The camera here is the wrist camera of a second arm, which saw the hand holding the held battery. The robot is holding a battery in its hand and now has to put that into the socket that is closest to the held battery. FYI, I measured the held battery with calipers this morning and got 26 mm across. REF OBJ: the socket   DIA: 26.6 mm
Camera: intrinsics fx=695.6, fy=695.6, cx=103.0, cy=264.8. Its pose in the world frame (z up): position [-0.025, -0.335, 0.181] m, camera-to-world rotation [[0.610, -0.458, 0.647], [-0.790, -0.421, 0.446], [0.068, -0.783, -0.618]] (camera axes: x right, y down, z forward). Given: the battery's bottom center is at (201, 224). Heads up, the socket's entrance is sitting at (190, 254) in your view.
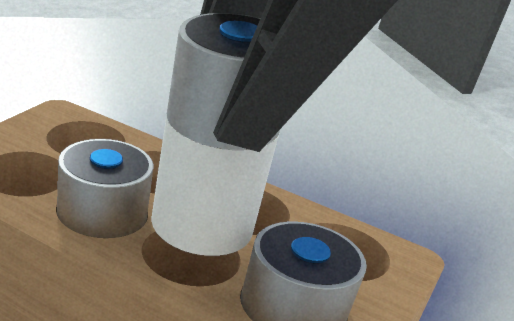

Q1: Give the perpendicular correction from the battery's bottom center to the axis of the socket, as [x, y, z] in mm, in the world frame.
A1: [0.5, 1.7, 0.0]

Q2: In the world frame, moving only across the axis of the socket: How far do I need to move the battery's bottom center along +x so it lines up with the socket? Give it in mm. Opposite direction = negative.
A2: 1

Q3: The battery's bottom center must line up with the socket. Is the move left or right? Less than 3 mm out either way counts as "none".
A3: none

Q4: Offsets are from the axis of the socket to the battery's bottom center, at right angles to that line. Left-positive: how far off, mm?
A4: -1 mm

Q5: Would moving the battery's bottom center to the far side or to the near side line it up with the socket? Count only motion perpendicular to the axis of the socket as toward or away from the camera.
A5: Far side

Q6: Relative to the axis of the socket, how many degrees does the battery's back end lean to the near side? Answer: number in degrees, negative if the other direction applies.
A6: 1

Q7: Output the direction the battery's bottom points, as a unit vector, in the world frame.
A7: [0.02, 0.02, -1.00]

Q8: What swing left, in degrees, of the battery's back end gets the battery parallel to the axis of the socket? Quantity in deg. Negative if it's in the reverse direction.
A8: 1

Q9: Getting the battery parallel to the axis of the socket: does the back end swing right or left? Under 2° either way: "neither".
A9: neither

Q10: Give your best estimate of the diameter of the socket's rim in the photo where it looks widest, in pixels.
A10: 100

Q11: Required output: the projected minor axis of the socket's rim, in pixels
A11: 59

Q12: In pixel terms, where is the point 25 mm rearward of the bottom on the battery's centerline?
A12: (219, 138)

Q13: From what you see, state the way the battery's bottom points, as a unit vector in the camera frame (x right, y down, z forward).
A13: [-0.07, 0.77, 0.64]

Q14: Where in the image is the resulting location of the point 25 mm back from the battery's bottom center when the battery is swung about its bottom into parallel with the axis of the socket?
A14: (218, 137)

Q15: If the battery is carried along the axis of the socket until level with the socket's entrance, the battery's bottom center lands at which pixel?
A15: (195, 258)
